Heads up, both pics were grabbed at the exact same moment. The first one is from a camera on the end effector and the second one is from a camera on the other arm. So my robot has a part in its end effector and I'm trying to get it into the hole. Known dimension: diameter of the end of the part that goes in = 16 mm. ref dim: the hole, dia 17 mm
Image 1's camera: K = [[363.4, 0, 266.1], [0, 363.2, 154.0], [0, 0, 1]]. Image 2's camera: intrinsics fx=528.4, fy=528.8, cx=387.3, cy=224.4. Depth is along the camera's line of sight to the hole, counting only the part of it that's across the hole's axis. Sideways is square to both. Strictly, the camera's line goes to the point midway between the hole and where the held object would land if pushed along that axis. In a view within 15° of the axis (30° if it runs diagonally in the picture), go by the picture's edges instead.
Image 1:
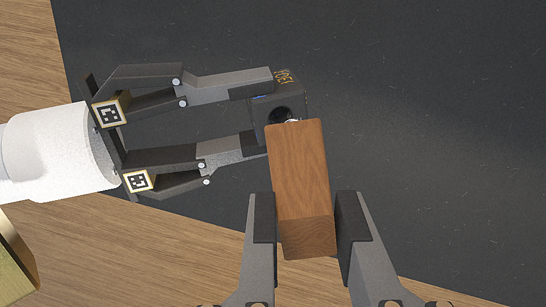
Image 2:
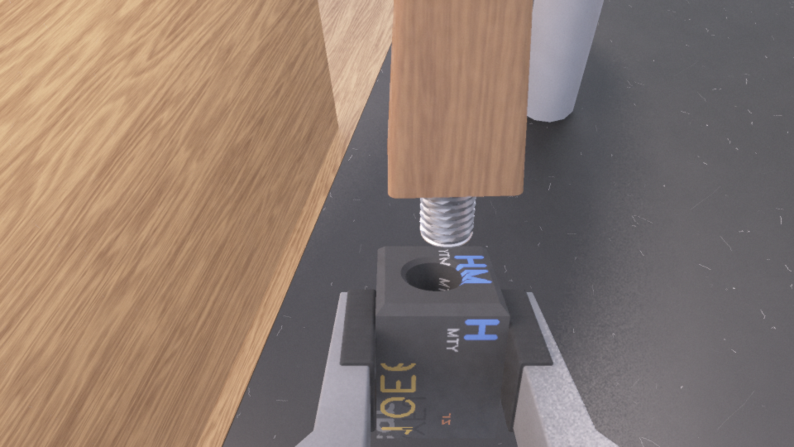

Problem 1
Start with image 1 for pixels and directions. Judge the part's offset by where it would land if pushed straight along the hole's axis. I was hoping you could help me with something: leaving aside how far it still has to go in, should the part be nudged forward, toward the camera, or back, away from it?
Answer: forward
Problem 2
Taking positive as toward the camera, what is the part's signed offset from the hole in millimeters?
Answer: -4.9 mm
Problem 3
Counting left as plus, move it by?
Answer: 3.5 mm
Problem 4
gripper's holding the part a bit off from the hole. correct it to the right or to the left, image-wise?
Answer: to the left
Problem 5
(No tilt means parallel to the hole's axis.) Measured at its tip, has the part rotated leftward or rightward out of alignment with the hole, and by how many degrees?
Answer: Rightward, 9°
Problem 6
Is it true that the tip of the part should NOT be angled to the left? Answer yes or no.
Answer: no
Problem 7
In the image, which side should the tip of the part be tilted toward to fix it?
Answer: Left
